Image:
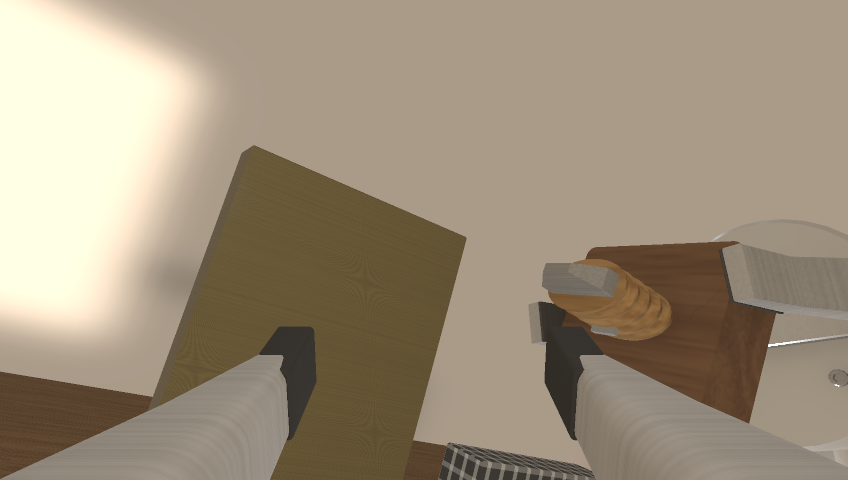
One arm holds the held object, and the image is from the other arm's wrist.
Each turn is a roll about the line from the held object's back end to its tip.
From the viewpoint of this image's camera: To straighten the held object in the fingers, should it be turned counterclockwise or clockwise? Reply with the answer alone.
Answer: counterclockwise
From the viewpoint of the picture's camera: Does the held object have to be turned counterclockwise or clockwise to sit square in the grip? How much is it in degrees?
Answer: 17 degrees counterclockwise
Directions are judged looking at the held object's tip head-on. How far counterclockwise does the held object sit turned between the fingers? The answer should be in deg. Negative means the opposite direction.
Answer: -17
